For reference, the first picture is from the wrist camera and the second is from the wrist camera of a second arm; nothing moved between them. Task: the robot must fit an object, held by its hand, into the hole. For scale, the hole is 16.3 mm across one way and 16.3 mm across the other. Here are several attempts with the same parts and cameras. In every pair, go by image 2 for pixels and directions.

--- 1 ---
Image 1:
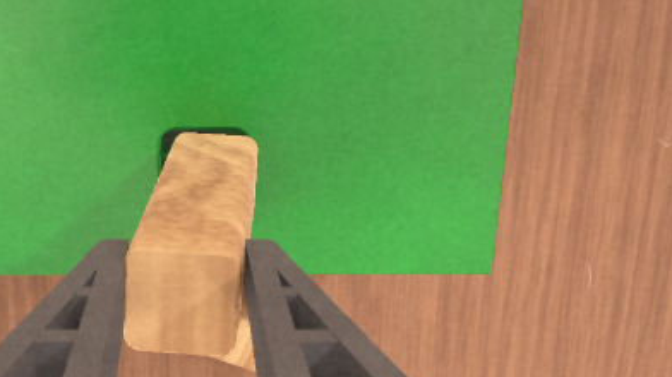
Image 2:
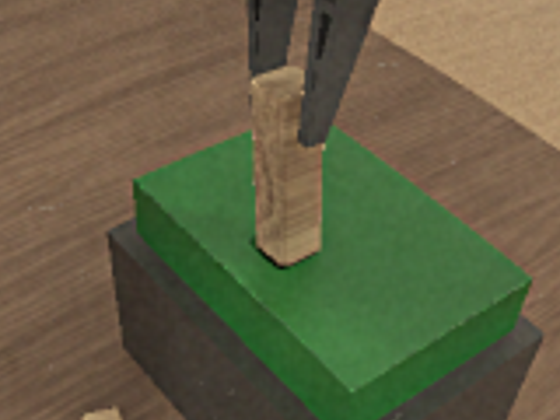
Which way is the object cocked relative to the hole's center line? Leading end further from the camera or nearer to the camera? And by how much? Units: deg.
Nearer, 5 degrees
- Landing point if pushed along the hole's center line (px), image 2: [288, 248]
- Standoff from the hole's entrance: 1 mm

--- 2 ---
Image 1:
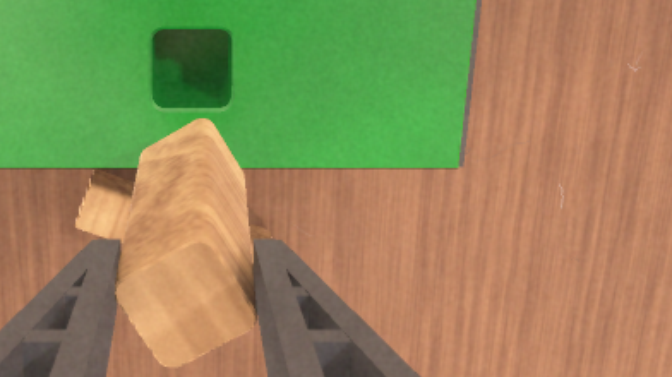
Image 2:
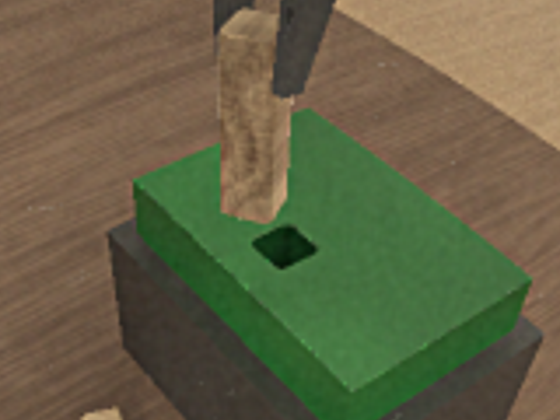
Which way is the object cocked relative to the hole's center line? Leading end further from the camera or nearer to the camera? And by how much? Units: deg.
Nearer, 1 degree
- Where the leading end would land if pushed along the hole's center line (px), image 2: [251, 261]
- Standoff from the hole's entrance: 23 mm

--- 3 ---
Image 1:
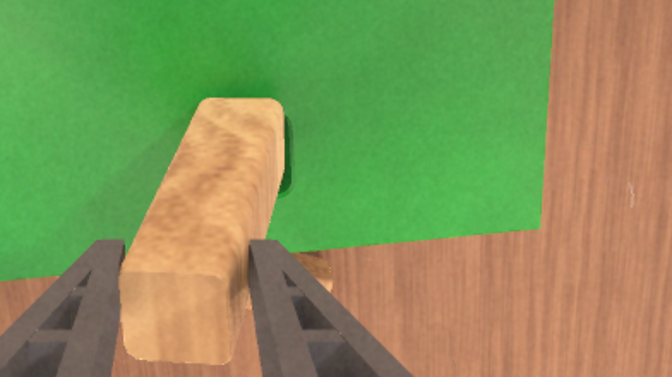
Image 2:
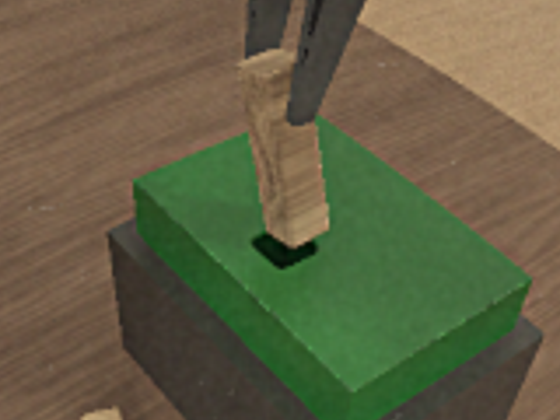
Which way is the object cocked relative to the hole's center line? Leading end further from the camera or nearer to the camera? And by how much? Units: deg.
Nearer, 8 degrees
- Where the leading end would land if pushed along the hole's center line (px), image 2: [297, 236]
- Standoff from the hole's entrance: 3 mm
